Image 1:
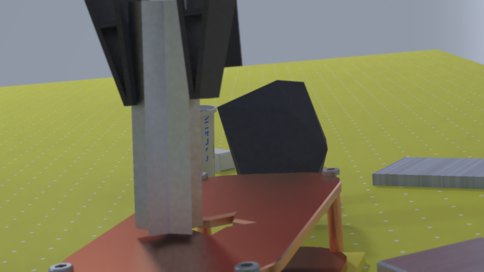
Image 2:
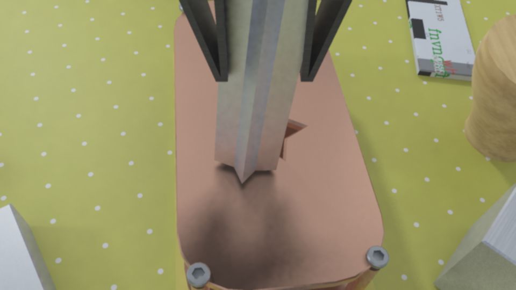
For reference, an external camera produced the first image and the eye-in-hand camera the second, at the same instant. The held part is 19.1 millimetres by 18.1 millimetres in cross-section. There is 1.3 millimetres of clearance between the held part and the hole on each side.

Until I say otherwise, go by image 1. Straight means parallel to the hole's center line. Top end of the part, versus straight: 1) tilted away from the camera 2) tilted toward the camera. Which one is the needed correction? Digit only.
2

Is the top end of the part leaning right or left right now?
Right

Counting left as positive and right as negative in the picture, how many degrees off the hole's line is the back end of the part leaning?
-4°

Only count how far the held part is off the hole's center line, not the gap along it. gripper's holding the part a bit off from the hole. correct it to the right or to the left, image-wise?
to the right

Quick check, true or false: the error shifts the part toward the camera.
True
